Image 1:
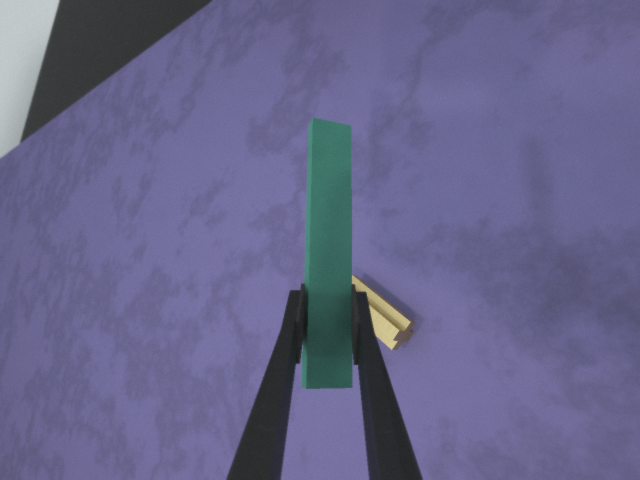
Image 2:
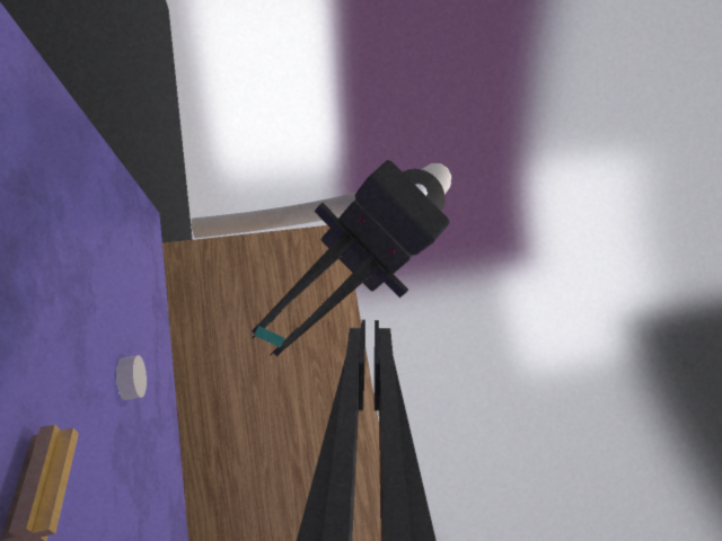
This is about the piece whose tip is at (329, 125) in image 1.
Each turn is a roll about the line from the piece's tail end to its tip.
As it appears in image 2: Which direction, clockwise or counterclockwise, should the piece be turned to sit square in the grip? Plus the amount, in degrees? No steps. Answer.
Clockwise, 20 degrees

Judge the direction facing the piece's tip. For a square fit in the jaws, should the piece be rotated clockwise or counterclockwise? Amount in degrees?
Clockwise, 20 degrees

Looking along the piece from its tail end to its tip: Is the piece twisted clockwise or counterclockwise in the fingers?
Clockwise
